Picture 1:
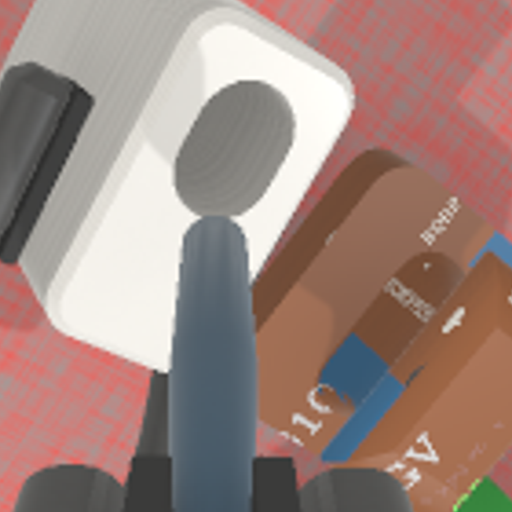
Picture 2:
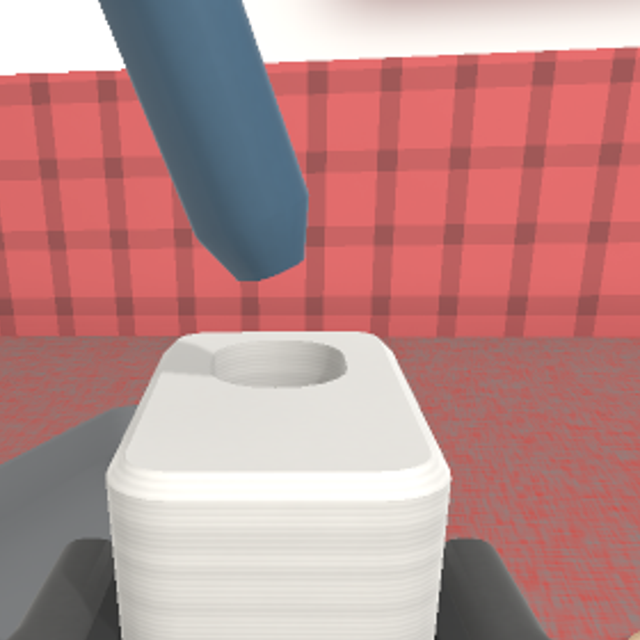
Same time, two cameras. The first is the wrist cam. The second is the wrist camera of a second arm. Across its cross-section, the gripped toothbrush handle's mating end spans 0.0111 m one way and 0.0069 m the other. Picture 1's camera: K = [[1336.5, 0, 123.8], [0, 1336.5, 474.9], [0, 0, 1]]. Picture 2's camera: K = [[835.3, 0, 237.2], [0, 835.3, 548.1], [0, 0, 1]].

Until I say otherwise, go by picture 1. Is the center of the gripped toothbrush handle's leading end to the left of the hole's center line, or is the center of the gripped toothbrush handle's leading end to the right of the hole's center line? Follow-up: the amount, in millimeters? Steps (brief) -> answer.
Leading end at (214, 258), hole at (234, 151)
Gap along the axis ≈ 9.5 mm
Pushed straight in, it lands at (187, 226)
Its miss has a component of 45.0 px to the left
Scale that way ≈ 8.46 px/mm
Offset = 45.0 / 8.46 = 5.3 mm
So: 5.3 mm left
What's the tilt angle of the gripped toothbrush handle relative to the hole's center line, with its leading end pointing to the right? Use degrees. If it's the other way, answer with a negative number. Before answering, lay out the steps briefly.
Leading end at (214, 258)
50 mm back along its center line: (212, 424)
If it were straight, that would be at (423, 505)
The difference has a component of 203.6 px to the left
At about 12.43 px/mm, that's 203.6 / 12.43 = 16.4 mm
Its rear end leans asin(16.4 / 50) = 19° that way, so its leading end points to the right
So: 19
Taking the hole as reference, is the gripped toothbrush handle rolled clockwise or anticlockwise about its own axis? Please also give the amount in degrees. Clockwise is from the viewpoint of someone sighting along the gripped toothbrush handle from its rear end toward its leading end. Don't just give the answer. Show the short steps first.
Across its leading end, its midline runs from (195, 258) to (233, 258)
Matched to the hole, that would run from (197, 248) to (230, 267)
So it's rolled about 29° anticlockwise
So: 29° anticlockwise
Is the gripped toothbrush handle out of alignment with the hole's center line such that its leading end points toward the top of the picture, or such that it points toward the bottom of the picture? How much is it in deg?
9° down
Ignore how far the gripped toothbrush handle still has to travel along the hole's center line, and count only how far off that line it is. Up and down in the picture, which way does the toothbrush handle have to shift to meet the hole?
Up
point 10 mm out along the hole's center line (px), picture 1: (266, 182)
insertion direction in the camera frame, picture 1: [-0.27, -0.52, 0.81]
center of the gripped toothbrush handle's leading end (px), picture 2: (270, 269)
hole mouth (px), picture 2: (277, 361)
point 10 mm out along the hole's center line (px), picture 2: (278, 244)
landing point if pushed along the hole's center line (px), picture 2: (270, 393)
